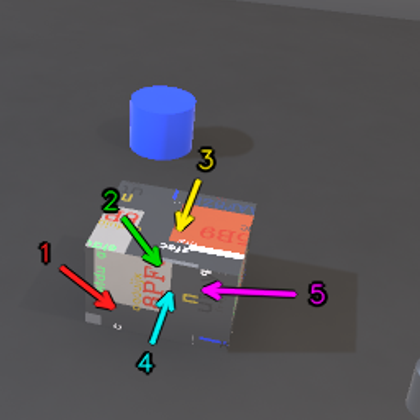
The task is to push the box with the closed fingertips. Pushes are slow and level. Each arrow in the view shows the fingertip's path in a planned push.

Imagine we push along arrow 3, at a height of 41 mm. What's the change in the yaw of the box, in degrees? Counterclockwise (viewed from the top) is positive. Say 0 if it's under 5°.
0
